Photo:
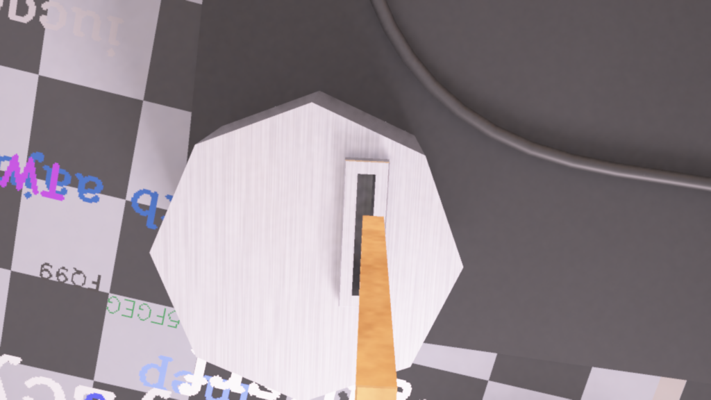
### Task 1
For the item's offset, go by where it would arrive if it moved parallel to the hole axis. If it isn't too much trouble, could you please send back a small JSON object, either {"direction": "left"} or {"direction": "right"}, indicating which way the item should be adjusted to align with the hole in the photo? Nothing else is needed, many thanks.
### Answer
{"direction": "left"}
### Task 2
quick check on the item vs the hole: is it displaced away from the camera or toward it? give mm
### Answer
toward the camera, 6.9 mm
